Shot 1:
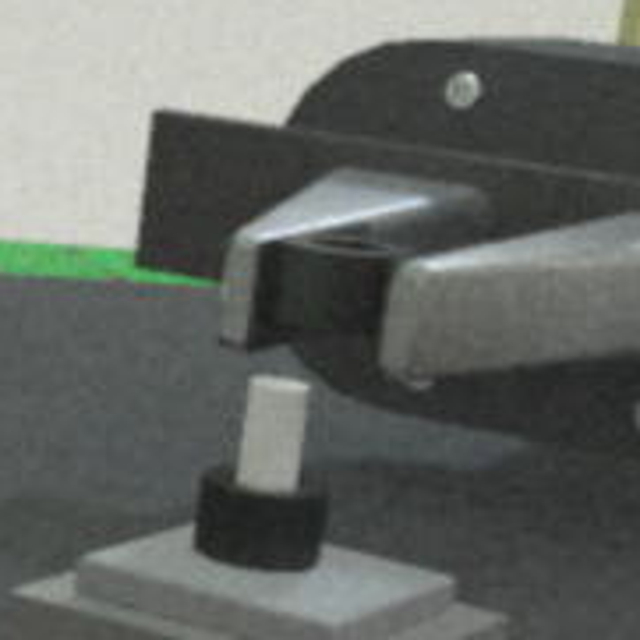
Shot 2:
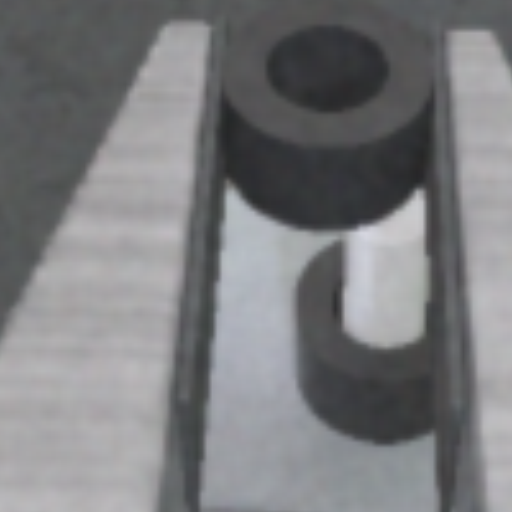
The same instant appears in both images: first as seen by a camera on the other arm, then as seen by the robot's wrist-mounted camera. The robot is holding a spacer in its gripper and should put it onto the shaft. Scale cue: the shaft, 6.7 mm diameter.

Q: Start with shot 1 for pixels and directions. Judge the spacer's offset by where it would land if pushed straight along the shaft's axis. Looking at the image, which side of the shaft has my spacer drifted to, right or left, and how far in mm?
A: Right, 5.1 mm

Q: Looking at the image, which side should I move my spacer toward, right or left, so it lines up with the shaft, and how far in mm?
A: Left, 5.1 mm

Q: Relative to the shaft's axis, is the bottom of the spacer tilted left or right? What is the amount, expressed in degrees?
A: 1° right
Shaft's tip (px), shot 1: (280, 383)
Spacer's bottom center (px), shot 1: (334, 324)
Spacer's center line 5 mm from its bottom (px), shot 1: (340, 280)
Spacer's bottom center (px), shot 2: (325, 155)
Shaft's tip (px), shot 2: (389, 210)
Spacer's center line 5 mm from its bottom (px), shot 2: (326, 107)
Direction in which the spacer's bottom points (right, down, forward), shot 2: [-0.01, 0.78, 0.62]
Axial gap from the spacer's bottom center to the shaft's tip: 7.6 mm
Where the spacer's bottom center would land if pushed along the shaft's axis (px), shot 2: (325, 223)
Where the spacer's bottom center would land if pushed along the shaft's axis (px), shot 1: (324, 390)

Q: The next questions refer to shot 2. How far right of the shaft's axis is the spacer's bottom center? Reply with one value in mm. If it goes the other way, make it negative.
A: -4.9

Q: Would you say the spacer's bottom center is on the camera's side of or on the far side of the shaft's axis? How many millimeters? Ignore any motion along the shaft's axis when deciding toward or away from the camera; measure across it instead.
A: 1.5 mm to the camera's side
